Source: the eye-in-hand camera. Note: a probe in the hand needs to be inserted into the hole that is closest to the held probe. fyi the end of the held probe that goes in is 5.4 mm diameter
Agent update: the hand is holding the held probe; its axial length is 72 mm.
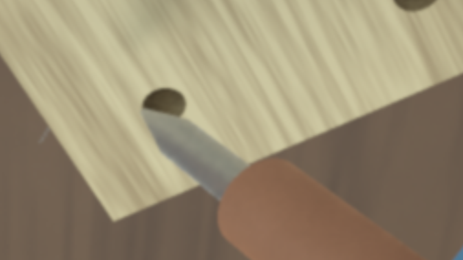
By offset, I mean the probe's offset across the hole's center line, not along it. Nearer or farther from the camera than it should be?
nearer
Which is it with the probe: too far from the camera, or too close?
Too close to the camera, 6 mm.
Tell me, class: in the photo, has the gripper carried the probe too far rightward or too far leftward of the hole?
It has carried it too far leftward.
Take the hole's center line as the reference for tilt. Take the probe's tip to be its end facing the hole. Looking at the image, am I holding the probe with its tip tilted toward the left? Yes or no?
Yes
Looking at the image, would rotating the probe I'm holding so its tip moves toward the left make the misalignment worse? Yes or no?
Yes
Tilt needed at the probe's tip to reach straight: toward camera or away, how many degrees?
Toward, 2°
